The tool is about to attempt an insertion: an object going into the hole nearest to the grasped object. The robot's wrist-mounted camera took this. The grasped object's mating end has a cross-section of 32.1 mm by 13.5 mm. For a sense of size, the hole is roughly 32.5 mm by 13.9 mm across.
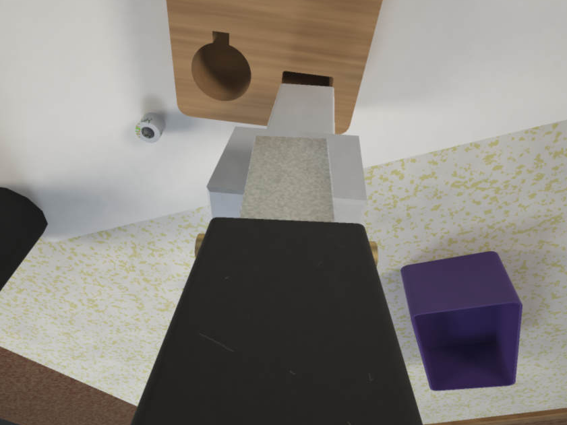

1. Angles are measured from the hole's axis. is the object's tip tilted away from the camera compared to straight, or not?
yes

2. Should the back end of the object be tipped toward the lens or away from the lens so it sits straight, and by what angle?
Away from the lens, 5.1°

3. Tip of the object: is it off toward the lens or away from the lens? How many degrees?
Away from the lens, 5.1°

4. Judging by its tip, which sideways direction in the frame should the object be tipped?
Left

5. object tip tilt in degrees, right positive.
2.4

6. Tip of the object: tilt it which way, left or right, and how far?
2.4° to the left

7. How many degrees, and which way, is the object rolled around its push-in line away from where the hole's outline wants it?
4.6° counterclockwise.

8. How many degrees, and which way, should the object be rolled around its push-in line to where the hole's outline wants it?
4.6° clockwise.
